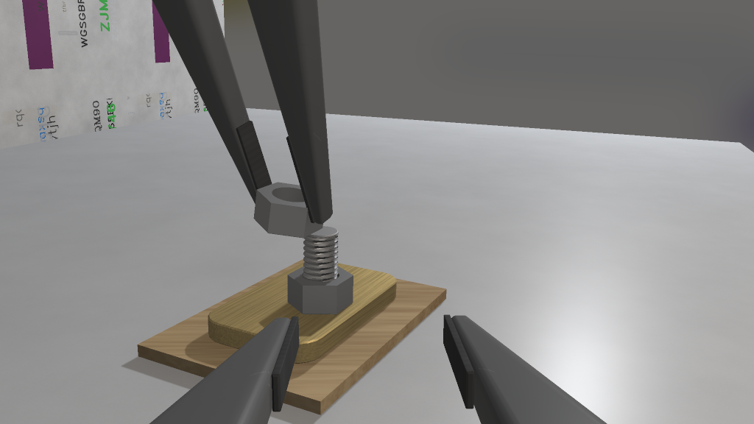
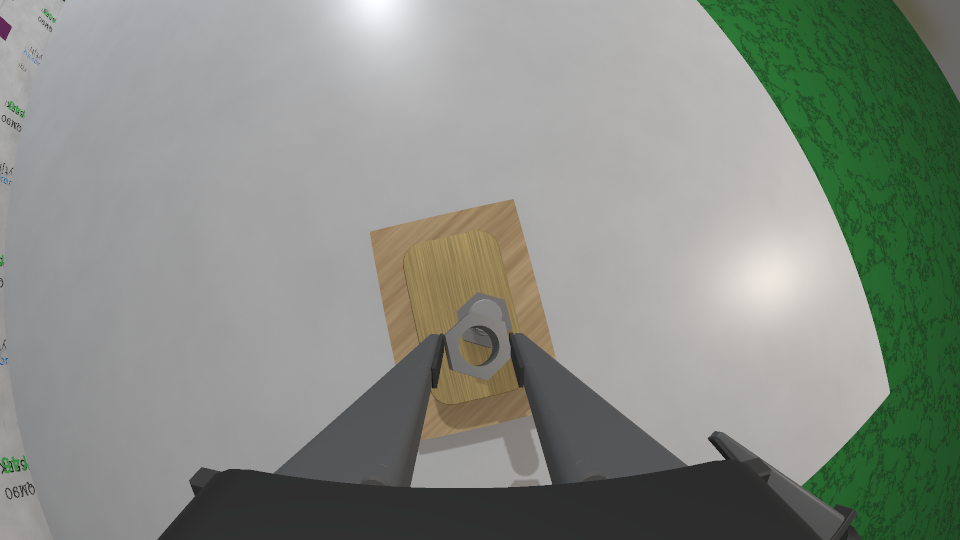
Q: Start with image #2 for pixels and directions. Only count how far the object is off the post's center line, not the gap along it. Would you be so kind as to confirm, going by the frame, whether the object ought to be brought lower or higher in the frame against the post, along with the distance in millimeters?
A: Higher, 14.4 mm

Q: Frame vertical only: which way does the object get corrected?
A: Toward the top

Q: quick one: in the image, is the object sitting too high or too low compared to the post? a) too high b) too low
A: b

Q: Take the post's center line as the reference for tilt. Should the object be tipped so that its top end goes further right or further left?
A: left

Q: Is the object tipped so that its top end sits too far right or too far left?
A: right

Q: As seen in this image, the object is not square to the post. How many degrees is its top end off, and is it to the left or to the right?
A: 9.9 degrees, to the right

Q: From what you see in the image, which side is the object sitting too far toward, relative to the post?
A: The left

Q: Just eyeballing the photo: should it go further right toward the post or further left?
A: It should go further right.

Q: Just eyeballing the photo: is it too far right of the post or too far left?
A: It's too far left.
